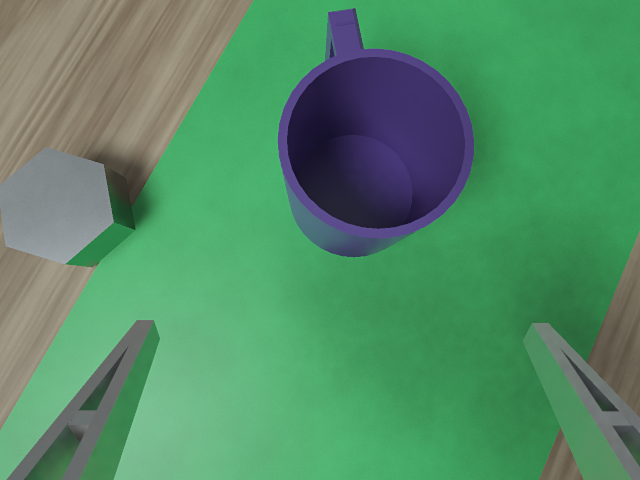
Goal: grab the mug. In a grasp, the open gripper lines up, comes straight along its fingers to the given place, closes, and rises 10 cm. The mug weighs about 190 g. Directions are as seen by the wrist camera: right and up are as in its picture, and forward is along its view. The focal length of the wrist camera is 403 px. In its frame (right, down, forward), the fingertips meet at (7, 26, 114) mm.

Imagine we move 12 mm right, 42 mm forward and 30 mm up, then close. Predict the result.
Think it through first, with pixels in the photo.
Open fingertips: (231, 227) and (502, 231)
Their height above the table: 73 mm
Way in: clear.
The fingers overlap it by 9 mm from their tips.
They meet a corner or a slope.
That's too steep for friction to hold.
Answer: It slips out as the fingers close.

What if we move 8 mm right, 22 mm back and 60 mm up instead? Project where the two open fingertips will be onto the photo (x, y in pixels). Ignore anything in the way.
(153, 83) and (612, 93)

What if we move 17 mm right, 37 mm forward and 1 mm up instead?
(242, 304) and (521, 306)

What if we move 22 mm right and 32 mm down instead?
(237, 443) and (605, 443)

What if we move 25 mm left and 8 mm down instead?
(67, 356) and (439, 358)

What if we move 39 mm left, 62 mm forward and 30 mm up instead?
(124, 229) and (366, 232)

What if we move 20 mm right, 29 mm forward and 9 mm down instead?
(246, 337) and (539, 339)

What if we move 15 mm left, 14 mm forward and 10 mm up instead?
(126, 287) and (457, 290)
